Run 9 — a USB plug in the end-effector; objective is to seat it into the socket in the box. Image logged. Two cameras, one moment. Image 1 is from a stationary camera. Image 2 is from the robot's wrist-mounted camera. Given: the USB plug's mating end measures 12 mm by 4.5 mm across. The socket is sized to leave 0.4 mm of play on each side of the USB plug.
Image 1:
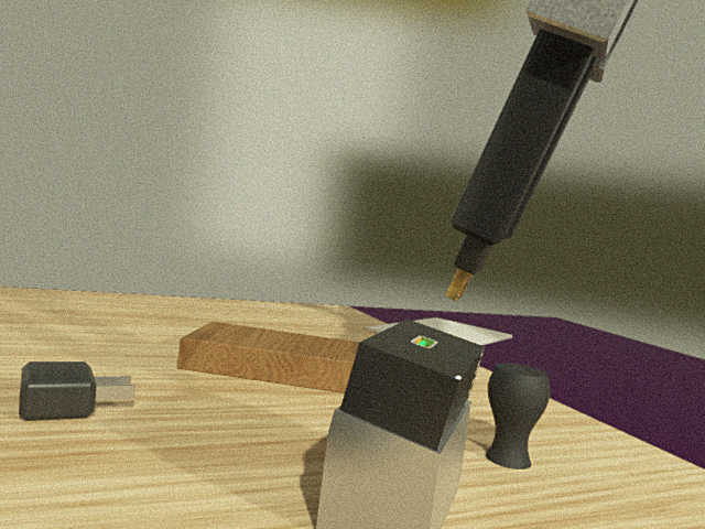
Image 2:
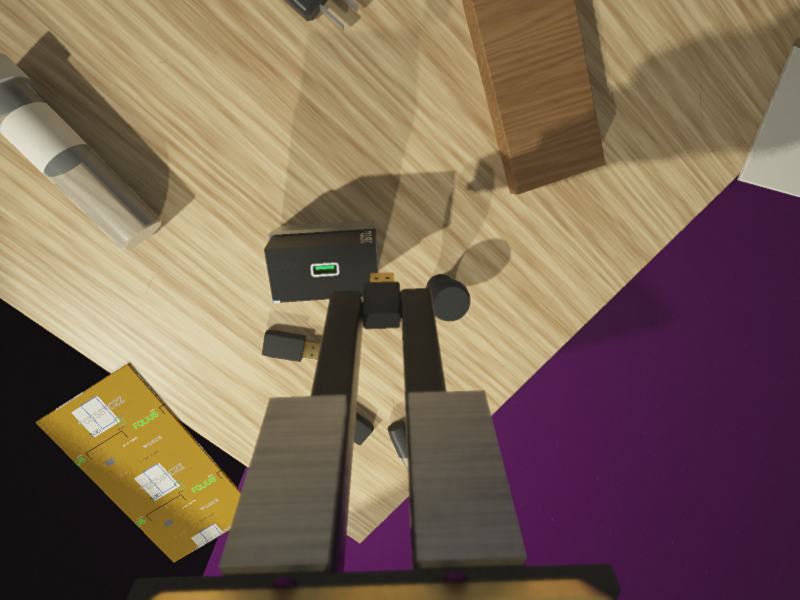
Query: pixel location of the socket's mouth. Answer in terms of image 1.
(424, 341)
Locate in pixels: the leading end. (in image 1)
(453, 296)
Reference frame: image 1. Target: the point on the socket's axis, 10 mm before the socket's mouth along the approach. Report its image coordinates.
(433, 313)
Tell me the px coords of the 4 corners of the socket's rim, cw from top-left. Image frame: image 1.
(412, 342), (421, 336), (436, 341), (427, 347)
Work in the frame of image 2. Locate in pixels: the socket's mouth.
(324, 269)
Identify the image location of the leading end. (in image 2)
(382, 276)
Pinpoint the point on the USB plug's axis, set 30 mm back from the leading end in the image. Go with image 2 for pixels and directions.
(381, 310)
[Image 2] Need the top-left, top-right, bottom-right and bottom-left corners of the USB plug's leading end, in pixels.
(370, 272), (394, 272), (394, 279), (370, 280)
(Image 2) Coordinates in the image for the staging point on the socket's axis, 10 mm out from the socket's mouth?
(323, 276)
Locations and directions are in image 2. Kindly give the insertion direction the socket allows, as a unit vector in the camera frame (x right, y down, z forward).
[-0.08, -0.41, 0.91]
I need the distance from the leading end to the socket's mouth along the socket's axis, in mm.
13.6 mm
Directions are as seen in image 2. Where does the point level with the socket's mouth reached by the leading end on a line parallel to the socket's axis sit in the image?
(380, 267)
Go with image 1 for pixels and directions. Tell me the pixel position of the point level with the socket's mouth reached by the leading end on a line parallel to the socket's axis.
(443, 330)
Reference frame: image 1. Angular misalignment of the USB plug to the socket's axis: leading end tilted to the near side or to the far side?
far side
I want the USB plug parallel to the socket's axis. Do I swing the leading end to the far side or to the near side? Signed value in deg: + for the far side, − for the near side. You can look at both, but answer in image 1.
-5.4
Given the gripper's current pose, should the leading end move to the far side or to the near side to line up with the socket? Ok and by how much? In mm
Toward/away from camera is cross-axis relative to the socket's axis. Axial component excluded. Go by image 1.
near side, 29.2 mm
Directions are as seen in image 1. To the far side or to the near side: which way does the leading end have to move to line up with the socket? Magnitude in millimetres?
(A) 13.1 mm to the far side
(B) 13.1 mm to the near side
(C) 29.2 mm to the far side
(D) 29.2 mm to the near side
D
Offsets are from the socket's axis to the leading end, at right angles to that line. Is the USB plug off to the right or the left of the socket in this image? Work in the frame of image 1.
The right
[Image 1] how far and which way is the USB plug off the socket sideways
5.0 mm right
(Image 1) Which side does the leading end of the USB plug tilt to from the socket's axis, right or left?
left
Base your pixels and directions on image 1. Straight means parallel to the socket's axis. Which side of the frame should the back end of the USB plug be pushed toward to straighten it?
Left
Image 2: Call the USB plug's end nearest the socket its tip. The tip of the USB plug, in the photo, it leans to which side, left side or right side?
right
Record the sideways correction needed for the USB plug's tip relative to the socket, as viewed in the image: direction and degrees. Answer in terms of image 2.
Left, 3.3°
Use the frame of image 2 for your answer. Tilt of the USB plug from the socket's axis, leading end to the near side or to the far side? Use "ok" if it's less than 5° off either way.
near side
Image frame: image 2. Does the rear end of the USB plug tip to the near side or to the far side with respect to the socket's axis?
far side
